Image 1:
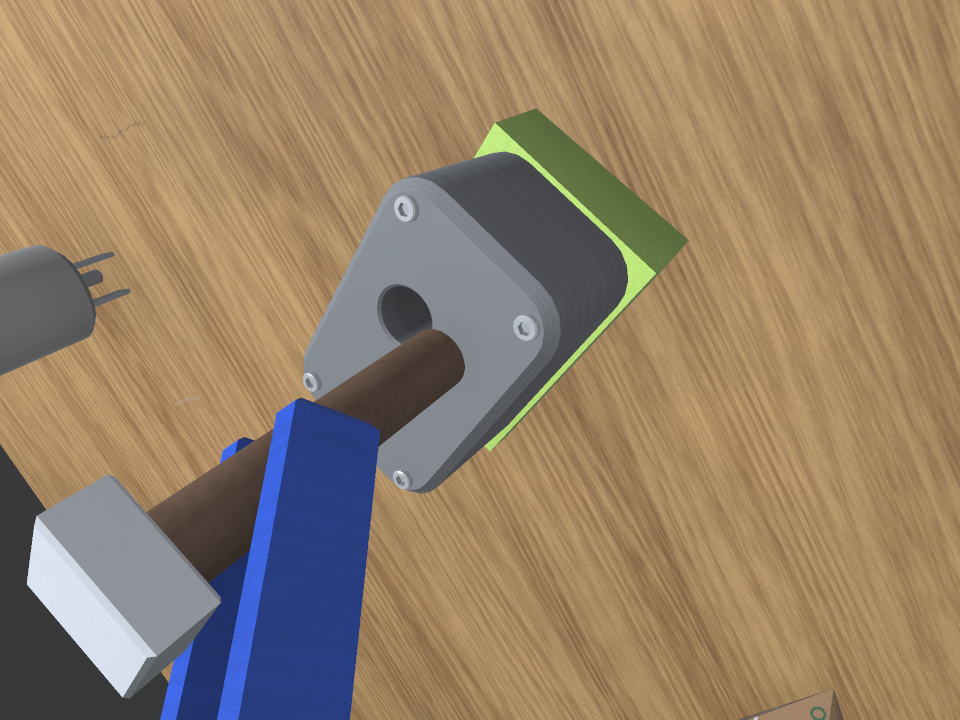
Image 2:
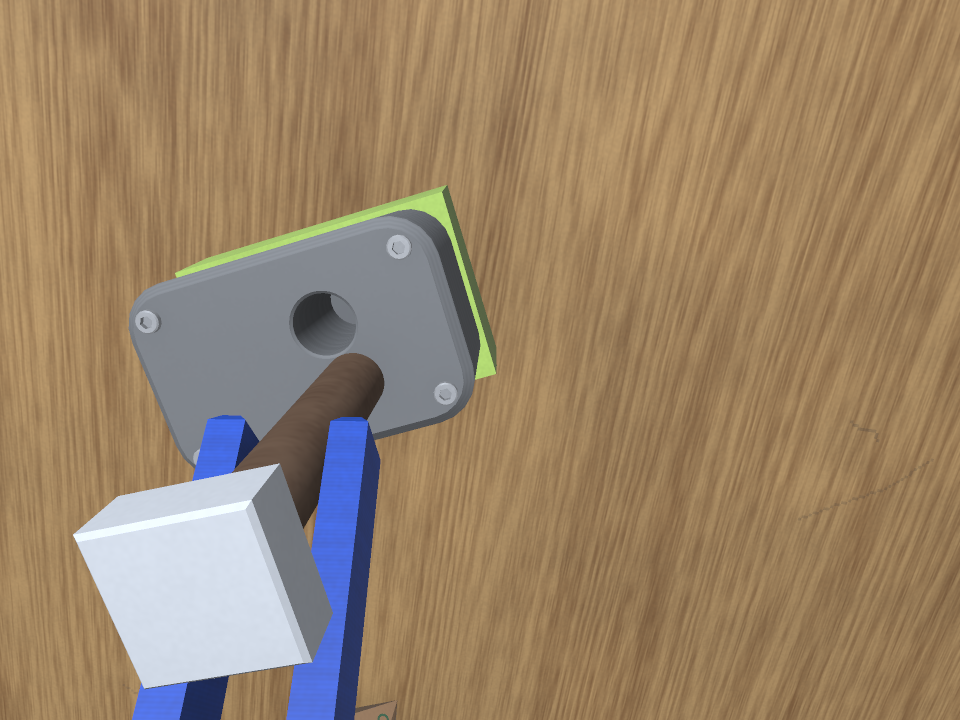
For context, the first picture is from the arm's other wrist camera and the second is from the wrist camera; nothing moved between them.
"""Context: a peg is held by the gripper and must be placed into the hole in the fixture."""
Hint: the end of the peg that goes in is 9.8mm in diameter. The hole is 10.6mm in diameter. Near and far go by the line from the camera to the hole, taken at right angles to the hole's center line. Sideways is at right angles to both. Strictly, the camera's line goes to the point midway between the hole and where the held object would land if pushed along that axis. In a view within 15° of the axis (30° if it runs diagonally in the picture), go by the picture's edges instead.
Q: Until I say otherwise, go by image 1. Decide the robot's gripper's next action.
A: Swing the peg's rear end 2.6° up in the image, pivoting on its tip. Shift the peg 8 mm up in the image and 6 mm farther from the camera. Then guide it straight in.
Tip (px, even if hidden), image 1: [441, 355]
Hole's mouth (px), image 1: [404, 318]
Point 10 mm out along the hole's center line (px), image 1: [363, 339]
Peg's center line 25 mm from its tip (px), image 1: [329, 437]
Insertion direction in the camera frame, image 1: [0.54, -0.38, 0.75]
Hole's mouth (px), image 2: [323, 325]
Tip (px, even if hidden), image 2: [356, 379]
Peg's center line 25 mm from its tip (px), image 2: [310, 442]
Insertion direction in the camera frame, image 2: [0.04, -0.25, 0.97]
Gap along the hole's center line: 3 mm
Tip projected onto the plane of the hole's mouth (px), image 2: [360, 374]
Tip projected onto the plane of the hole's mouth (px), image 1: [454, 347]
